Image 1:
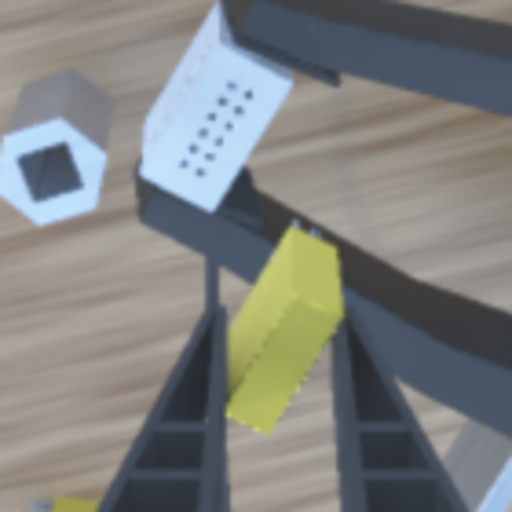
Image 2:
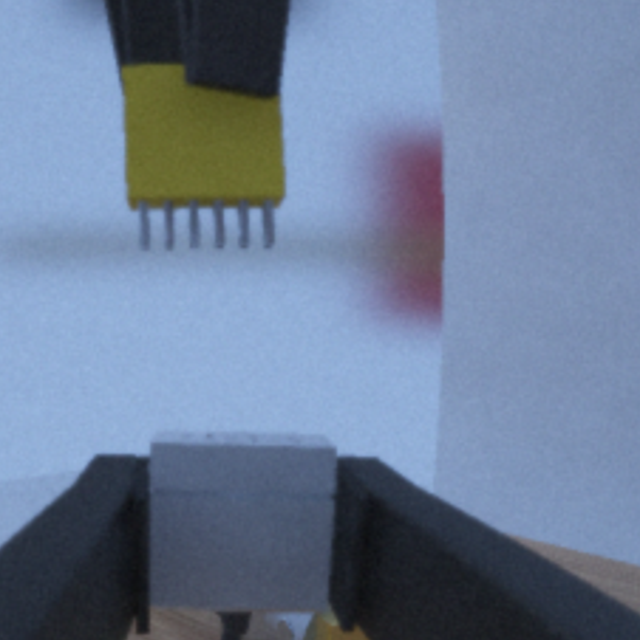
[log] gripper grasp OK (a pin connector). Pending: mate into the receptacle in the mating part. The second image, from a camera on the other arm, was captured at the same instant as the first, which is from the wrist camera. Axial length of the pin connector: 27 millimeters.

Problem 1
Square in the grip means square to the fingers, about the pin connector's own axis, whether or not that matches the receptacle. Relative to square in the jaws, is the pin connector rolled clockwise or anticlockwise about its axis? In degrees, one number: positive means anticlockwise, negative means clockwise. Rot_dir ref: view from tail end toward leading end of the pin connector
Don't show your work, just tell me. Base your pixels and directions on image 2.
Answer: -28
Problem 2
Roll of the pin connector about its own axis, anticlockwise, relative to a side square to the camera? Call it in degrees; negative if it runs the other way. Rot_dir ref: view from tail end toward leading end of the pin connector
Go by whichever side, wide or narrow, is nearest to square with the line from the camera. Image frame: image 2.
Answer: 2
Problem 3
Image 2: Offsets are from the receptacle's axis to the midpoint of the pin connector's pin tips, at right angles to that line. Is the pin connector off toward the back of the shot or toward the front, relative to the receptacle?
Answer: Toward the front
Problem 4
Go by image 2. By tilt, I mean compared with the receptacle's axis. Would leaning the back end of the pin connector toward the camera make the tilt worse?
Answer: No
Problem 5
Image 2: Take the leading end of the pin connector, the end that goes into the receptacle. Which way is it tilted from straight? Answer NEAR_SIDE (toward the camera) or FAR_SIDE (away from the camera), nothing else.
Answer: NEAR_SIDE
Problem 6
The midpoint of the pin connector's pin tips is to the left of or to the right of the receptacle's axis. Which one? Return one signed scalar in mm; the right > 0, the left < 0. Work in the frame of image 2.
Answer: -5.7
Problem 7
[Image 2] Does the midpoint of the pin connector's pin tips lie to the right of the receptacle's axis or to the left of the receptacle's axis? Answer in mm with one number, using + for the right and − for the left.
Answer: -5.7
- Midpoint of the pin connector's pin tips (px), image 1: (279, 271)
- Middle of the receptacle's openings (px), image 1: (216, 129)
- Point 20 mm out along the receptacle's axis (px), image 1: (218, 176)
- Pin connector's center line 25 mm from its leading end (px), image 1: (280, 358)
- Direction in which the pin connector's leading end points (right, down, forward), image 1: [0.00, -0.27, 0.96]
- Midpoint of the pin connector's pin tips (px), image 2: (207, 247)
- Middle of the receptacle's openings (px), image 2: (242, 437)
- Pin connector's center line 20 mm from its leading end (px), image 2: (202, 115)
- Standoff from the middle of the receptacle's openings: 29.5 mm
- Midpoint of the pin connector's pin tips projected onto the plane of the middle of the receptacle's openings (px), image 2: (204, 451)
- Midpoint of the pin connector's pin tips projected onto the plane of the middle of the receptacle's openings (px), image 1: (268, 192)
